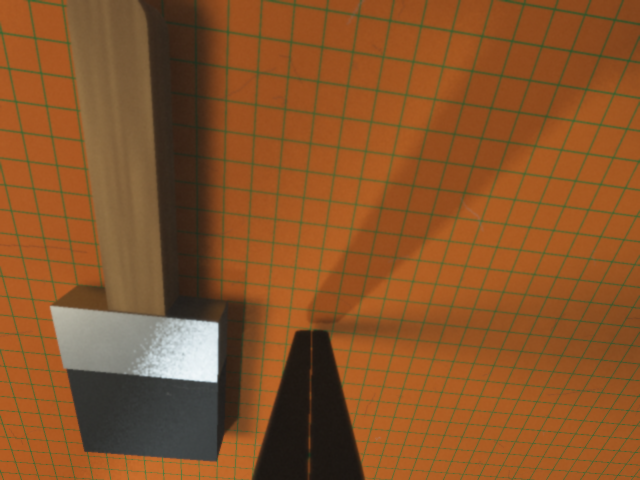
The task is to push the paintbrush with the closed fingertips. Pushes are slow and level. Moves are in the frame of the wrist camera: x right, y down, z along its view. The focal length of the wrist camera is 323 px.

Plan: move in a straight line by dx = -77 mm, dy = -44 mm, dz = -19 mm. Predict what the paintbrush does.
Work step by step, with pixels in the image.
The push goes from (311, 336) to (57, 210).
In the image, it goes mostly left.
The center of mass is at (147, 321).
The push's line passes above the center of mass.
Pushing left, above the center of mass, turns it counterclockwise.
Answer: It slides, and turns counterclockwise by about 30° (seen from above).

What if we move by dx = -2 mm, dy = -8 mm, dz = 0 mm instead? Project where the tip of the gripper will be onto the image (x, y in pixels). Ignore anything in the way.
(306, 314)

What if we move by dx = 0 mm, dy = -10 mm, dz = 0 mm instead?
(311, 308)

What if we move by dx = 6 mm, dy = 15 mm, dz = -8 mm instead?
(330, 387)
